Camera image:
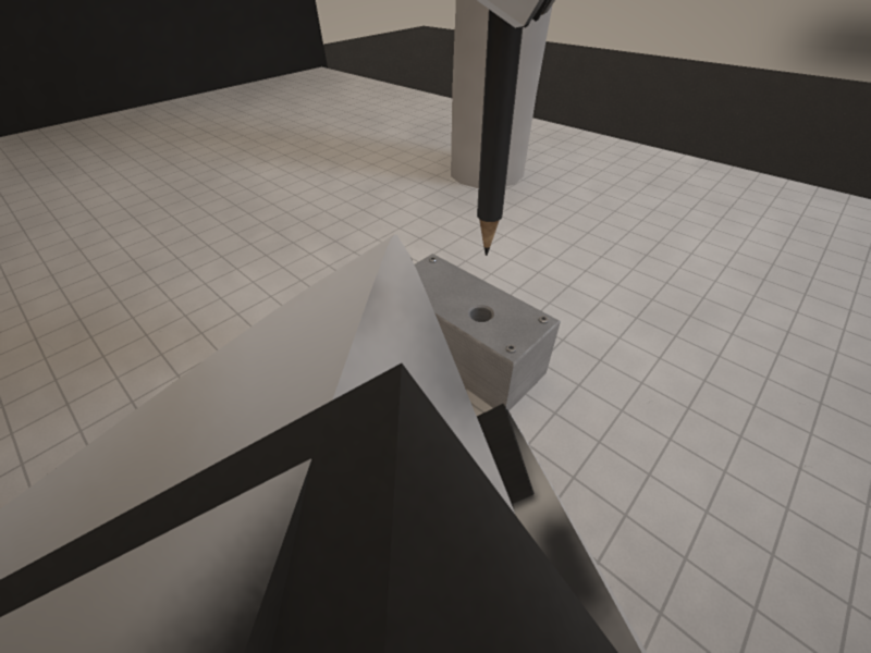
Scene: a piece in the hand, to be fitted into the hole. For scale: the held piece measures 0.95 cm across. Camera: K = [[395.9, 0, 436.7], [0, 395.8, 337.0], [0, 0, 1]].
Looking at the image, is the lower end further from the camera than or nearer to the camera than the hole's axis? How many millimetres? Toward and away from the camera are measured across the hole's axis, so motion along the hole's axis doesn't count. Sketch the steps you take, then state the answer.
Lower end at (486, 255), hole at (481, 313)
Gap along the axis ≈ 29.7 mm
Pushed straight in, it lands at (481, 311)
Its miss has a component of 2.3 px further from the camera
Scale that way ≈ 1.47 px/mm
Offset = 2.3 / 1.47 = 1.6 mm
Answer: 1.6 mm further
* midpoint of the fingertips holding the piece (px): (504, 5)
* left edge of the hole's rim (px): (469, 312)
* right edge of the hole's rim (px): (492, 314)
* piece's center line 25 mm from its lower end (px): (491, 194)
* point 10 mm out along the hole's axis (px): (482, 295)
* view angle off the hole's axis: 48°
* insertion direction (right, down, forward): [0.02, 0.70, 0.71]
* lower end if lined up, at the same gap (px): (485, 257)
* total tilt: 0°
